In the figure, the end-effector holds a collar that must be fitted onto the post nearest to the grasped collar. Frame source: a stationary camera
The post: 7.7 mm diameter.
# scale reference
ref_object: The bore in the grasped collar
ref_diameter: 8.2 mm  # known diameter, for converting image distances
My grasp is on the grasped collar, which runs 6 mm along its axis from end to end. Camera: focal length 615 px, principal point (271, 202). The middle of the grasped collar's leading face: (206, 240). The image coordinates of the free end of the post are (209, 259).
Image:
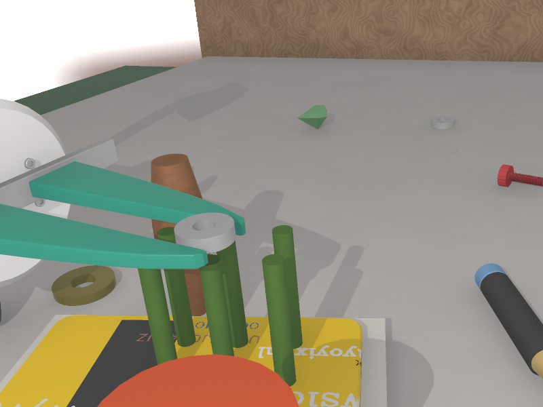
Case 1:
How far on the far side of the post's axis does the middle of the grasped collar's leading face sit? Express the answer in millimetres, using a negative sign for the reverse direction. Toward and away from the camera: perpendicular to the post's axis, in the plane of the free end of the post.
0.6
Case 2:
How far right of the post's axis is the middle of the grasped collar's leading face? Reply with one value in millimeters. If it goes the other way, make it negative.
0.1
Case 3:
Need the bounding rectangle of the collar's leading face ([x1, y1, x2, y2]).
[176, 227, 235, 254]
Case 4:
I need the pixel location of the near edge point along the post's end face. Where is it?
(210, 265)
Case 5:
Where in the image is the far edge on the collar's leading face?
(204, 228)
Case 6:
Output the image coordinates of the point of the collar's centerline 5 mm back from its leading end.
(204, 227)
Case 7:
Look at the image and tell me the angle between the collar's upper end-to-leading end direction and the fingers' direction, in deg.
90
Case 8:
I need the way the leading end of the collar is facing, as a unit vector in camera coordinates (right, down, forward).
[0.09, 0.91, 0.40]
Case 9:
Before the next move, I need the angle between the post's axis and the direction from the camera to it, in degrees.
62
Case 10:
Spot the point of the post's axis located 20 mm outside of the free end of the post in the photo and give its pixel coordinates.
(201, 207)
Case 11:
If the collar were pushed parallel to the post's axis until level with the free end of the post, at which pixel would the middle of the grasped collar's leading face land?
(209, 259)
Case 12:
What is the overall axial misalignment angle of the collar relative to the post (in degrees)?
0
